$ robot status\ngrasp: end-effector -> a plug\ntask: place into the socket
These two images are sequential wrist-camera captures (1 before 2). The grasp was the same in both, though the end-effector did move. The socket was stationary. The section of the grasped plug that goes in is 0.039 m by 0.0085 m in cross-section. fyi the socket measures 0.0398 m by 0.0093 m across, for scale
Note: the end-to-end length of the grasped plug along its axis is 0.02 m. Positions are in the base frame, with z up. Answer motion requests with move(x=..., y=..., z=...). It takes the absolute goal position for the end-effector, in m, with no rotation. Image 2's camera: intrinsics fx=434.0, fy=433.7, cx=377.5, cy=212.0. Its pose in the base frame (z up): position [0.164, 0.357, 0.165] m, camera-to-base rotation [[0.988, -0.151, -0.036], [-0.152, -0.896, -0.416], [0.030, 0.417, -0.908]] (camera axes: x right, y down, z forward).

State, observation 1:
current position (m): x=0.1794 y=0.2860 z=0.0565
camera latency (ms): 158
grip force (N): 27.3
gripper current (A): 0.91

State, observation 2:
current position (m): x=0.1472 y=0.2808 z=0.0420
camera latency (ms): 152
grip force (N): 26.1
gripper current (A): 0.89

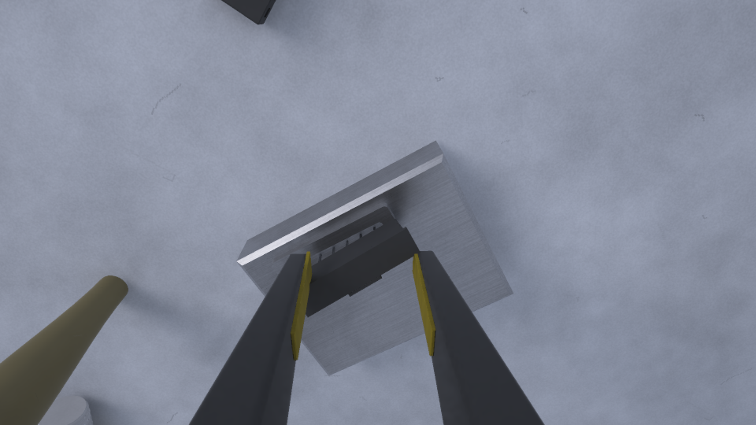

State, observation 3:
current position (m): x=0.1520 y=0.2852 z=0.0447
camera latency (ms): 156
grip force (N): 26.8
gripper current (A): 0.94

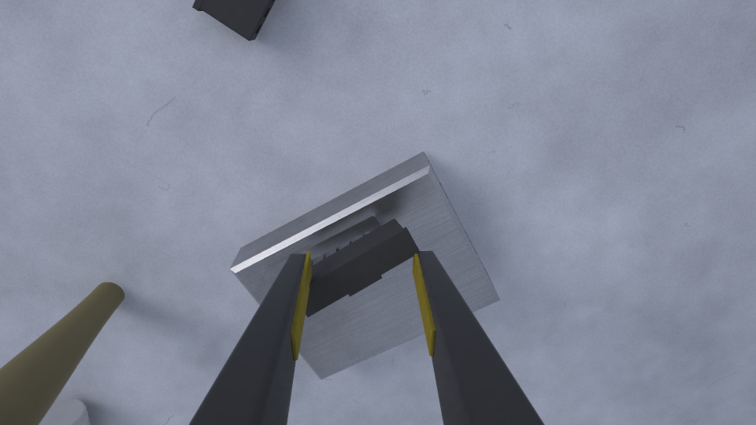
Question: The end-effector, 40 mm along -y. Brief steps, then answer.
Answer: Now at x=0.1520 y=0.2852 z=0.0447
Move by x=0.0000 y=-0.0400 z=0.0000
x: 0.1520 + 0.0000 = 0.1520
y: 0.2852 - 0.0400 = 0.2452
z: 0.0447 + 0.0000 = 0.0447
=> move(x=0.1520, y=0.2452, z=0.0447)
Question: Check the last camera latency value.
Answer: 156 ms
